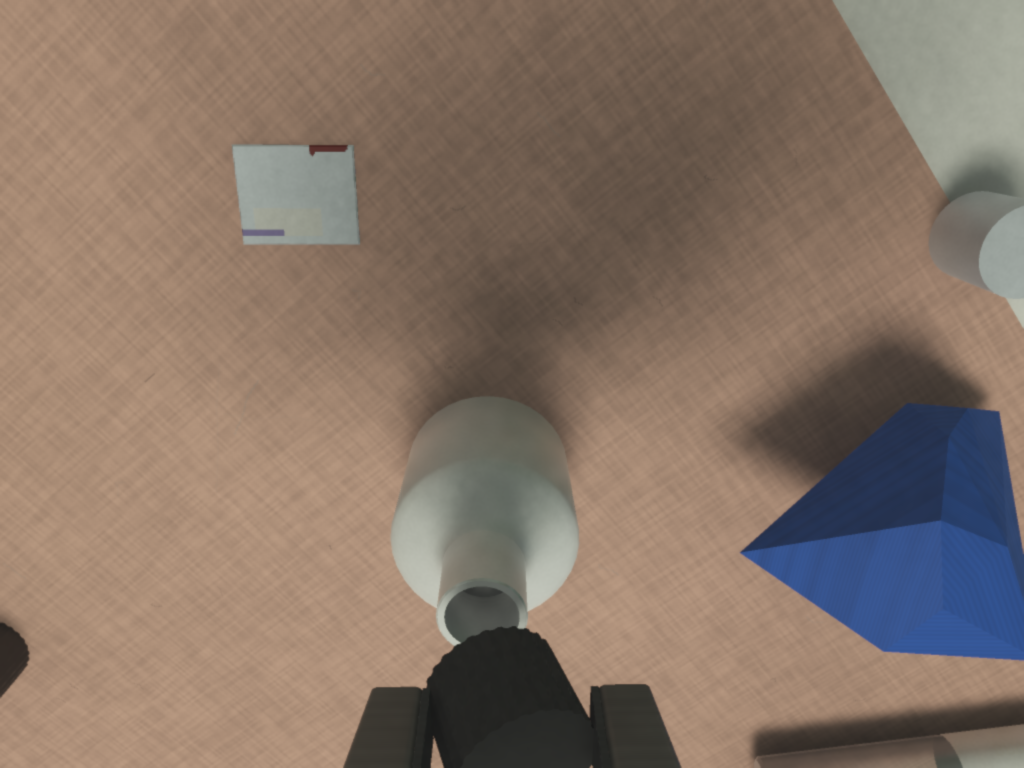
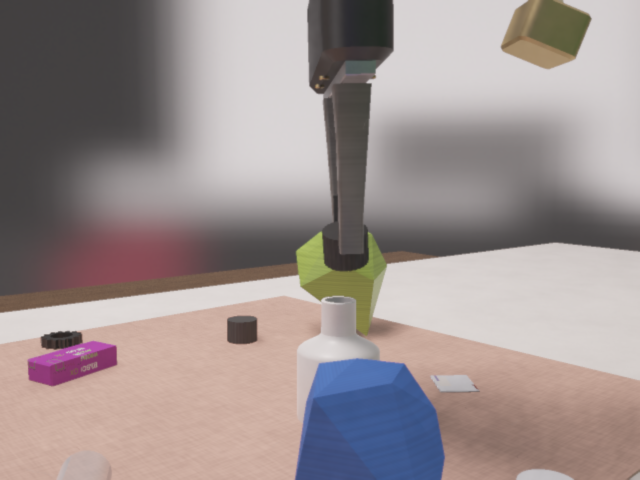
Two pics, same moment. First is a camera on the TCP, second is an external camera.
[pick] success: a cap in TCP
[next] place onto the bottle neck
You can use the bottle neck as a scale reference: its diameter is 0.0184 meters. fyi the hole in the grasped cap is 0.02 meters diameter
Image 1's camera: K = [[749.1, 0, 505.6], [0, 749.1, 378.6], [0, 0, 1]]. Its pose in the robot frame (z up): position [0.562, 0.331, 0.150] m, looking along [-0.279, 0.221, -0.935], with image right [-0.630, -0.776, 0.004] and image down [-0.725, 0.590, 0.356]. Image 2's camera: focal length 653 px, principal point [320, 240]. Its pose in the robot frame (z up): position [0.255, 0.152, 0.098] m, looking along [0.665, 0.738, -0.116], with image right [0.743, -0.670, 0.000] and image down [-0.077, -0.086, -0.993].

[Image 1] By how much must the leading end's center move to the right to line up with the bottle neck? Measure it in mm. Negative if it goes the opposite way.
-1.9
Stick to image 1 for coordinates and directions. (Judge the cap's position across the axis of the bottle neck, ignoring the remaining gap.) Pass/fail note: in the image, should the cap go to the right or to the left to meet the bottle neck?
To the left
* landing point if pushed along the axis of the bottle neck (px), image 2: [346, 300]
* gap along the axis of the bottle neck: 21.2 mm
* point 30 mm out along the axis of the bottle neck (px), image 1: [477, 738]
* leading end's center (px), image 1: [490, 680]
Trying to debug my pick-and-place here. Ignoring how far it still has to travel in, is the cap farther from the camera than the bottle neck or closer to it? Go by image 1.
Closer
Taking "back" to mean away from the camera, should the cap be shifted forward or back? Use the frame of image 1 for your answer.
back
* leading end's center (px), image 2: [346, 260]
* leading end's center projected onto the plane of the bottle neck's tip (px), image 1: [491, 602]
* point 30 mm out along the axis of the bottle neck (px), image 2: [338, 243]
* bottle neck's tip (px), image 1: [481, 617]
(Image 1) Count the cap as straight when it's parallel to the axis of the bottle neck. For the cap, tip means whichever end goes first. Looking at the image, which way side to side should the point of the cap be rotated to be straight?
Right
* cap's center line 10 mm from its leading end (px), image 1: [510, 727]
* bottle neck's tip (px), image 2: [338, 299]
